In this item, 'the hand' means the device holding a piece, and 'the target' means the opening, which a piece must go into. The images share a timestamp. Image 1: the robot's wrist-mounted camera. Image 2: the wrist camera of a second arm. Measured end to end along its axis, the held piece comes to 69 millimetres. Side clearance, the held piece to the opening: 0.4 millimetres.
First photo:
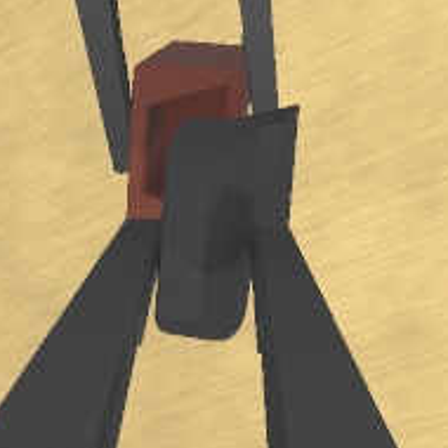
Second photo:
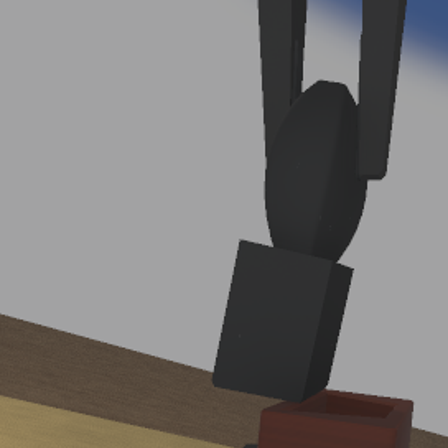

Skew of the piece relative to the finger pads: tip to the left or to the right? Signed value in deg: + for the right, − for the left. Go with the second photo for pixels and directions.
-12
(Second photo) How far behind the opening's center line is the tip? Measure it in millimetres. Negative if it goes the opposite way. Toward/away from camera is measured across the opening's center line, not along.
6.4
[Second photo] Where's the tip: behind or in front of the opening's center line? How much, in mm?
behind, 6.4 mm
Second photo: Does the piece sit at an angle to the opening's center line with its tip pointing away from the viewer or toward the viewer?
away
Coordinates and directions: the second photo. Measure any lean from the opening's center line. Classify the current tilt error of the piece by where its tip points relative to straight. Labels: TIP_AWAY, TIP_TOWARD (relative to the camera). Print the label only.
TIP_AWAY
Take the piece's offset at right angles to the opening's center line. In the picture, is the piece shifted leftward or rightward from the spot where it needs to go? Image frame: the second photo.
It's shifted leftward.
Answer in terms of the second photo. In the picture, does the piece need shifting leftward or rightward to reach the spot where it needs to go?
It needs shifting rightward.
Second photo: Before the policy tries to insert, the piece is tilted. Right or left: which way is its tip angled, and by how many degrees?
Left, 6 degrees
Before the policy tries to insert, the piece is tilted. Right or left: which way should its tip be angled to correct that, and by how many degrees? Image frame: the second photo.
Right, 6 degrees
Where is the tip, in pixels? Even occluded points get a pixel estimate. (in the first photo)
(255, 167)
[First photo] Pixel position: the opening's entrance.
(183, 153)
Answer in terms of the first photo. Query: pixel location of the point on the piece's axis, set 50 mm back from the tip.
(210, 226)
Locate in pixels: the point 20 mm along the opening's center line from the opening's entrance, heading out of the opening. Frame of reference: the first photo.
(171, 176)
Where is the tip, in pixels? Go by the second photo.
(279, 386)
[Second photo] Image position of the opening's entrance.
(349, 404)
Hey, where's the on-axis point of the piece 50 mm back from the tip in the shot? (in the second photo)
(323, 181)
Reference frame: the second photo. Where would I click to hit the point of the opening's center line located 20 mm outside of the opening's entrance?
(357, 319)
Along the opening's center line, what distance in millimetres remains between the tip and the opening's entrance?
1.9 mm
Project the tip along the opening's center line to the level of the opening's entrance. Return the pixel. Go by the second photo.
(278, 393)
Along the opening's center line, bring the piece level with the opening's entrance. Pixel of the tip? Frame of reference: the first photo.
(256, 165)
